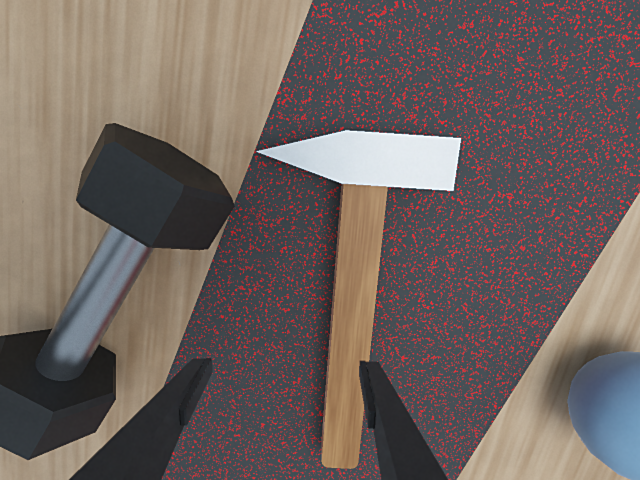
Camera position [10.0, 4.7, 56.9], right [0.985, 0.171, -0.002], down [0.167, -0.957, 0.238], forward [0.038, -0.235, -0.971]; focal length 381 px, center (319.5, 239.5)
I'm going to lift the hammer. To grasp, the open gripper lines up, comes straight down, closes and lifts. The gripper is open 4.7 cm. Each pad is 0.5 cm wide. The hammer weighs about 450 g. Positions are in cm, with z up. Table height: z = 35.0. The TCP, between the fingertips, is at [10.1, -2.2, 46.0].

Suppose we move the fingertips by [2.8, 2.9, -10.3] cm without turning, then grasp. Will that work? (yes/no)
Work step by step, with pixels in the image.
Open fingertips: [317, 227] and [400, 228]
Their height above the table: 0.7 cm
Way in: clear.
The fingers overlap it by 1.2 cm from their tips.
Width at the pads: 2.2 cm
Once gripped, the pads press on it head-on.
Weight: about 450 g
Center of mass: [370, 179], 2.8 cm horizontally from the middle of where it's gripped
The pads can hold that.
Answer: yes

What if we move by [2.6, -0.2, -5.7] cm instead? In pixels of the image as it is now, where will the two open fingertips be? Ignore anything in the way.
[301, 310] and [401, 311]

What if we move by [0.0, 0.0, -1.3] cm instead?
[222, 343] and [355, 346]
